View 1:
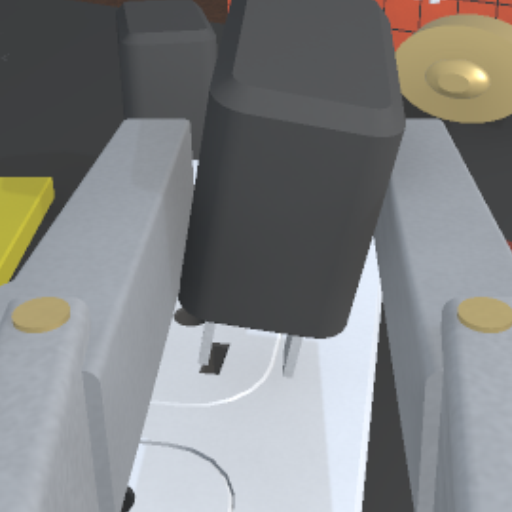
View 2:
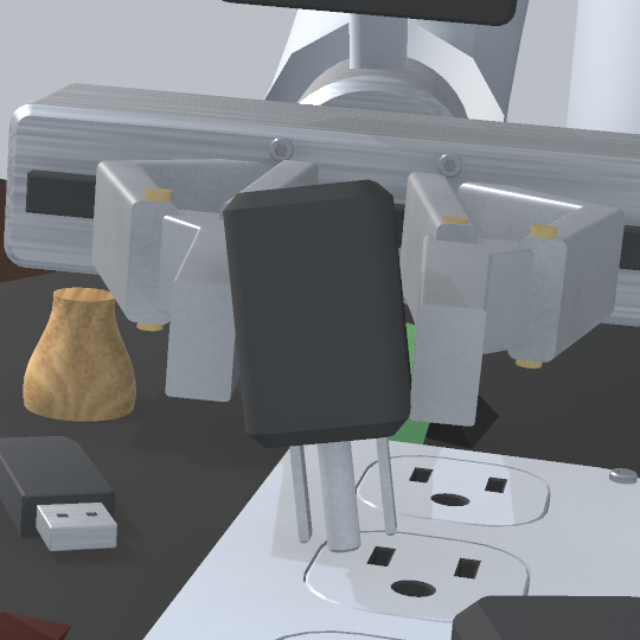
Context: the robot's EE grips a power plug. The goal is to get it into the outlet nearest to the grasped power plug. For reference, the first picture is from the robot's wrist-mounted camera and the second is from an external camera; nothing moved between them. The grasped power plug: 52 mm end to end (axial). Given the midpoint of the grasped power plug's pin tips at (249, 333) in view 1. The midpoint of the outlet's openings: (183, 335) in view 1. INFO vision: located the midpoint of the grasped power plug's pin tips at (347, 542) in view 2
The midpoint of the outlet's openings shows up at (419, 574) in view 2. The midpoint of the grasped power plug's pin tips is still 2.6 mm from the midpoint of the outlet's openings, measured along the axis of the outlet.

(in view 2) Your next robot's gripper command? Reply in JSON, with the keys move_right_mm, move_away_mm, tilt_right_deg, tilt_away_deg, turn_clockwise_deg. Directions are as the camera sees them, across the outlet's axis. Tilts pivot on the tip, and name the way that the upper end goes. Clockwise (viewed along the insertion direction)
{"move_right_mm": 10.8, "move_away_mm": -3.1, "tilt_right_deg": 11, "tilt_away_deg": -9, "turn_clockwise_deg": 7}
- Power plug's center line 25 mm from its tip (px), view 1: (276, 205)
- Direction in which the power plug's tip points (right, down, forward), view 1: [-0.19, 0.83, 0.52]
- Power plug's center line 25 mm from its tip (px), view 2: (329, 371)
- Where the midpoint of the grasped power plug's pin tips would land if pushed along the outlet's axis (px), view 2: (345, 559)
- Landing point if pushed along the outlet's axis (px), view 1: (249, 347)
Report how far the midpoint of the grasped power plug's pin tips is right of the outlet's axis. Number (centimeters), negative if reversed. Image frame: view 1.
+1.0
